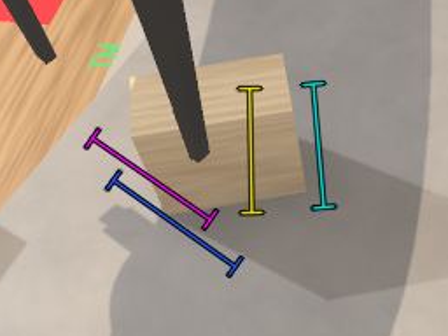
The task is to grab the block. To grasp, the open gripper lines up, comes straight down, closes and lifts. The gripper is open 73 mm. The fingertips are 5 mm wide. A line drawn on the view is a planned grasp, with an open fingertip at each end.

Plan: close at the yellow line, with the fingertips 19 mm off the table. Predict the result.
It's held firmly, and lifts cleanly.
